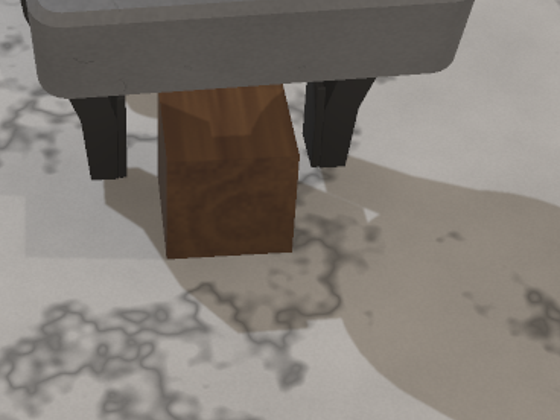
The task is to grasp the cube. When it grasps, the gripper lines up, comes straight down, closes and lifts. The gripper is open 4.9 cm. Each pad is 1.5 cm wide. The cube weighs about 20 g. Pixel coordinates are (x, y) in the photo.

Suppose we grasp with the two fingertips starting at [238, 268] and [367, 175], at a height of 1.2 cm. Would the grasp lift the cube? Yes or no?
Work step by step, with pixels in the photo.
Way in: clear.
The fingers overlap it by 2.0 cm from their tips.
They meet a corner or a slope.
That's too steep for friction to hold.
Answer: No
